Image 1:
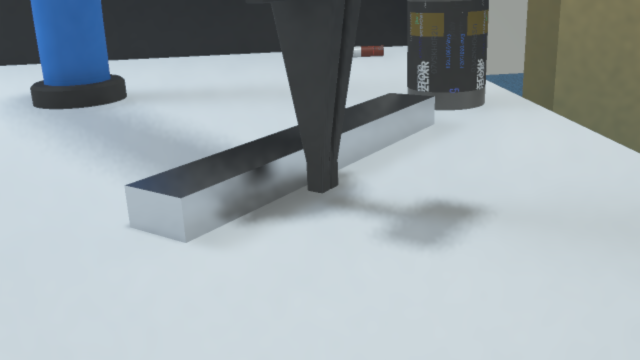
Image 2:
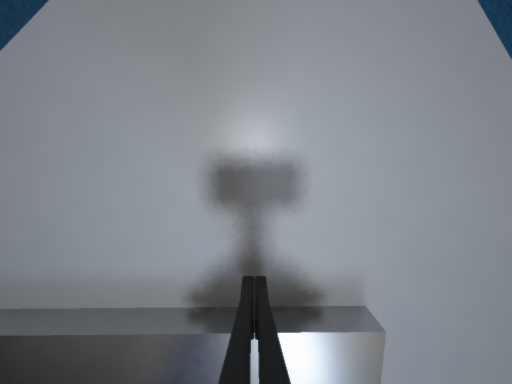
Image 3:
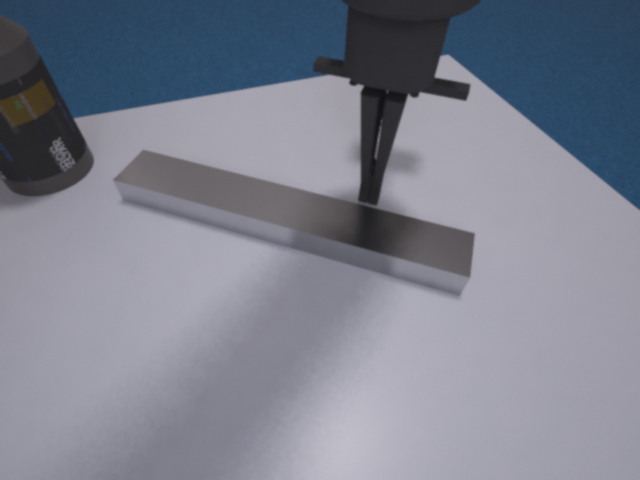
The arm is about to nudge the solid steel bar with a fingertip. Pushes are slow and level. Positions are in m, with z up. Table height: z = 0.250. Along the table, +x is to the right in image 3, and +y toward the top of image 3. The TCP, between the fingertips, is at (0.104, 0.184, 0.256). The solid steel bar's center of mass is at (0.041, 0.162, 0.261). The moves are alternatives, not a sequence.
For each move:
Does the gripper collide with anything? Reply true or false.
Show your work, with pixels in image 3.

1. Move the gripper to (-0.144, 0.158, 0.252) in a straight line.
Path of the gripper's tip: (368, 199) to (31, 223)
Height above the table: 0.006 m to 0.002 m
After 0.037 m, a finger hits the solid steel bar at (309, 191).
Answer: true

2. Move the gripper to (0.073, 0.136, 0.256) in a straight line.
Path of the gripper's tip: (368, 199) to (329, 247)
Height above the table: 0.006 m to 0.006 m
After 0.016 m, a finger hits the solid steel bar at (355, 203).
Answer: true

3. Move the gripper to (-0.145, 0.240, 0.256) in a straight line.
Path of the gripper's tip: (368, 199) to (73, 148)
Height above the table: 0.006 m to 0.006 m
After 0.148 m, a finger hits the solid steel bar at (173, 157).
Answer: true
